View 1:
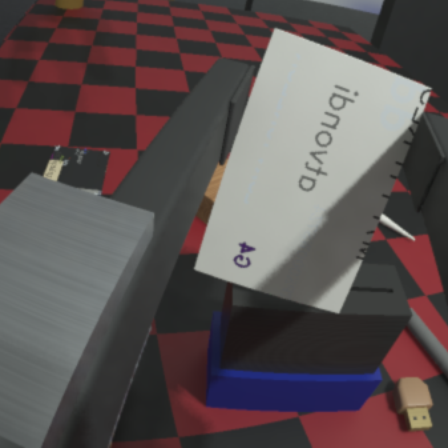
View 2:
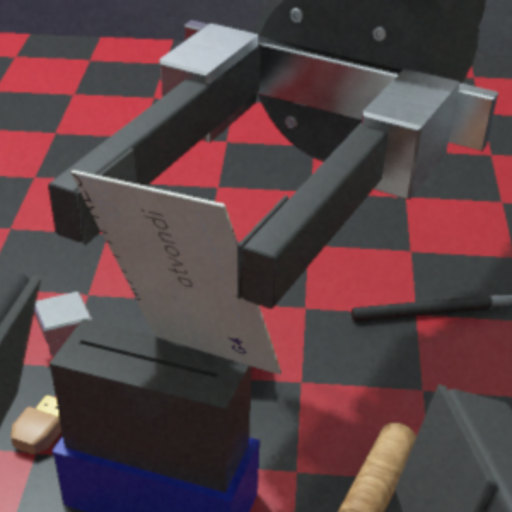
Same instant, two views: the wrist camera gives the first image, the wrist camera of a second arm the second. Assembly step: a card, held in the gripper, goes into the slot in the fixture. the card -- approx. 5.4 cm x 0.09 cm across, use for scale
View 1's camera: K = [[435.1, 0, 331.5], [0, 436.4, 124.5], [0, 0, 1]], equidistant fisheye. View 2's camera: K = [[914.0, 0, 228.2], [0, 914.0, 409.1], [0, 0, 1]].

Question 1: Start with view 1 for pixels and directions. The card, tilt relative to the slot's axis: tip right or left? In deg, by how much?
left, 2°
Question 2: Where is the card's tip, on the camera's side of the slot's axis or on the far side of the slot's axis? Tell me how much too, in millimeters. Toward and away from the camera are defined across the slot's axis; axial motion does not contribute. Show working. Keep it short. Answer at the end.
View 1: tip at (267, 293), slot at (328, 287)
View 2: tip at (216, 354), slot at (147, 358)
Let g be the gap along the axis, d the offset away from view 1's camera, and s the offset to the right in view 1
s ≈ -20.2 mm
In view 1 it looks -10.5 mm out along the axis: 0.71 g + 0.7 d + 0.06 s = -10.5
In view 2 it looks -0.4 mm out along the axis: 0.75 g - 0.45 d + 0.48 s = -0.4
Solving: g = 2.8 mm, d = -16.1 mm
Answer: camera's side, 16.1 mm
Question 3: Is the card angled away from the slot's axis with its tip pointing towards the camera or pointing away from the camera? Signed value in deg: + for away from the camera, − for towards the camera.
-19
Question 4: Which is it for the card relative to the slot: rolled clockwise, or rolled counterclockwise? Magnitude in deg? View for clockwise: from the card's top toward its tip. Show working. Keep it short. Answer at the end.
Across its tip, its midline runs from (198, 270) to (335, 312)
Matched to the slot, that would run from (196, 276) to (332, 305)
So it's rolled about 9° clockwise
Answer: clockwise, 9°
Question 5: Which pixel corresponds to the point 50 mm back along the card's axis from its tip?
(315, 164)
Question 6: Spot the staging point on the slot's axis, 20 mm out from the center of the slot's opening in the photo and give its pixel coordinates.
(343, 250)
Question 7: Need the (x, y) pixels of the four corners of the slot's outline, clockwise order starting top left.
(257, 278), (391, 288), (393, 292), (257, 282)
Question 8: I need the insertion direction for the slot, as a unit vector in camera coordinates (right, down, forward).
[-0.28, 0.87, 0.42]
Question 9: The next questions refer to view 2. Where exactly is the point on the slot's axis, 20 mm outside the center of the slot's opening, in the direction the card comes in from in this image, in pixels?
(143, 315)
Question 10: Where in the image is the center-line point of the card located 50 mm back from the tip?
(178, 267)
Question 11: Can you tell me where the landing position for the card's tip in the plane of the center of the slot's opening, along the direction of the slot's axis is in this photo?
(216, 360)
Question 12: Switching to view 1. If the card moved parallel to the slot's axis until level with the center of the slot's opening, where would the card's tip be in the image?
(266, 298)
